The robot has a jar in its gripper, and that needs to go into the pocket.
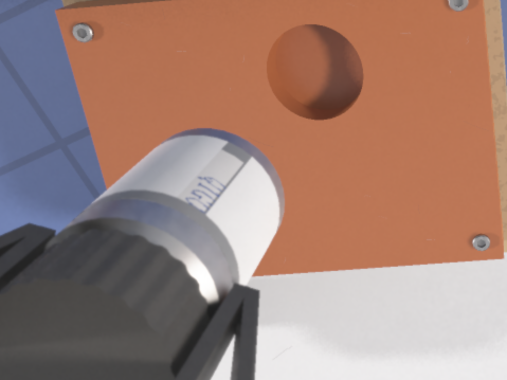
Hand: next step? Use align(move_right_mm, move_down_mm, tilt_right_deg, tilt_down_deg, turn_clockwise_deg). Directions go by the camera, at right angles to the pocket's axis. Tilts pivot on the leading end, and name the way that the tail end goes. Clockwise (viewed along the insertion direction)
align(0.1, 0.0, 0, 0, 0)
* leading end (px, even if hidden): (217, 191)
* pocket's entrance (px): (315, 73)
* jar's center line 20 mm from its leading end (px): (173, 245)
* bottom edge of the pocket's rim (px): (319, 120)
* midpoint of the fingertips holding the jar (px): (143, 275)
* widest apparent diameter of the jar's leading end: 118 px
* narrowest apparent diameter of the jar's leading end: 101 px
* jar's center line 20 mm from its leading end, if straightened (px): (173, 245)
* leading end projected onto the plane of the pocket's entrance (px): (314, 73)
